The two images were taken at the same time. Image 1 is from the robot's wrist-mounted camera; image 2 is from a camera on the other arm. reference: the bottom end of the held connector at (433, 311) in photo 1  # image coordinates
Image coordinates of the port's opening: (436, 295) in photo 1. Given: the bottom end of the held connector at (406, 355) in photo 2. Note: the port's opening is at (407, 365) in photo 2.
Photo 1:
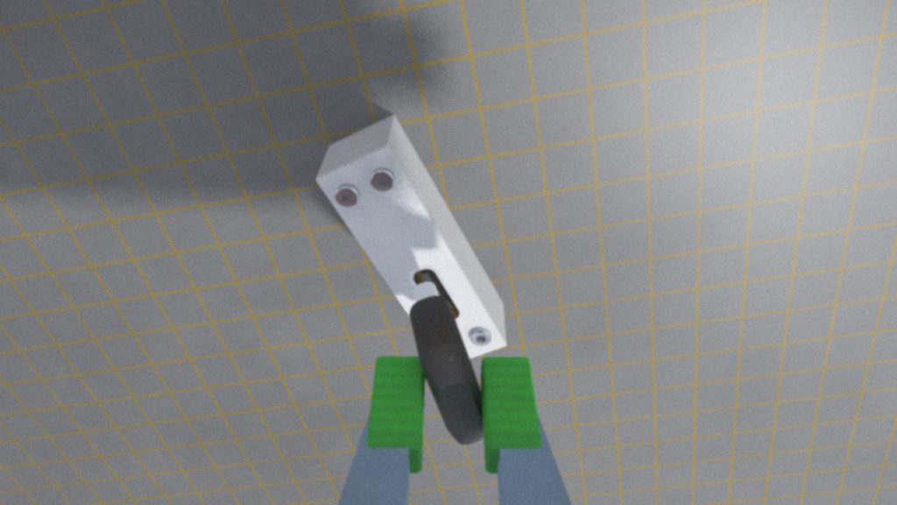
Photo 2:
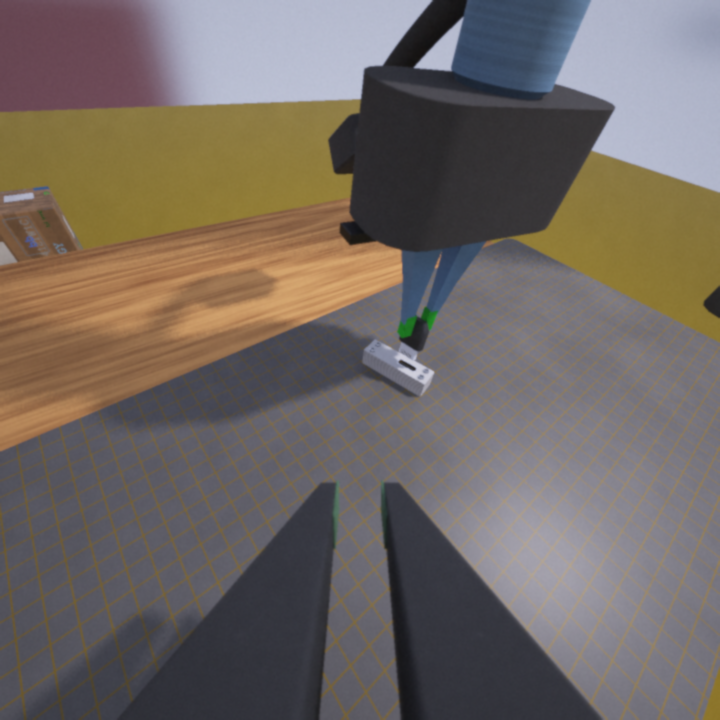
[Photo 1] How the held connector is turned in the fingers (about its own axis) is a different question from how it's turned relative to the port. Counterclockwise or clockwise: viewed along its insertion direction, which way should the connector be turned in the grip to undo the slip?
It should be turned clockwise in the grip.

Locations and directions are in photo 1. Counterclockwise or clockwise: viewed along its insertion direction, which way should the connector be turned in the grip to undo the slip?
It should be turned clockwise in the grip.

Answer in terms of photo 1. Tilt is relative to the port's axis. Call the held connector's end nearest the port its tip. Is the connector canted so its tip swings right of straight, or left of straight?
Left

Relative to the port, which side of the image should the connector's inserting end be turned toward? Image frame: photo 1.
Right

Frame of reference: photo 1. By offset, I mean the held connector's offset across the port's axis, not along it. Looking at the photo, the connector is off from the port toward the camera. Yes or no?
Yes

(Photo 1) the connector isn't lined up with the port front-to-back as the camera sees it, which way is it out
forward, toward the camera

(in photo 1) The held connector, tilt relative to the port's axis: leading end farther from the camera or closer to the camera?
Farther

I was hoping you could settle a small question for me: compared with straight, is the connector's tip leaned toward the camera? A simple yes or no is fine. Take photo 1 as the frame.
No

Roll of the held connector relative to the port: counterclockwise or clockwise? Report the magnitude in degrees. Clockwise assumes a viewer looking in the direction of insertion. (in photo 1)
10° clockwise

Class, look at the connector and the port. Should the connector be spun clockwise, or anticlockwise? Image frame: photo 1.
anticlockwise
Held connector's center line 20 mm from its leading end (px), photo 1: (449, 370)
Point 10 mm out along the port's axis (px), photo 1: (435, 325)
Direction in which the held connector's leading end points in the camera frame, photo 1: [-0.17, -0.45, 0.88]
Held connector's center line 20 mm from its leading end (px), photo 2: (414, 333)
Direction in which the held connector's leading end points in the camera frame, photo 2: [-0.19, 0.80, 0.56]
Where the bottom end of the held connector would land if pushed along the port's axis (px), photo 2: (404, 363)
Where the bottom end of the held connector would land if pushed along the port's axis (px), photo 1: (434, 285)

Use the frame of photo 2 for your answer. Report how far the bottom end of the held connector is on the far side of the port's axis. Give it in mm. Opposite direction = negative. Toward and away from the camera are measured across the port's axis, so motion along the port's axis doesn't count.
1.7

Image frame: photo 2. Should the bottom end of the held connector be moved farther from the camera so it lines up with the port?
No

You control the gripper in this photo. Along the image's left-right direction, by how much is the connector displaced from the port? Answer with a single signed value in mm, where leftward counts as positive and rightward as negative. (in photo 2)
+2.3 mm
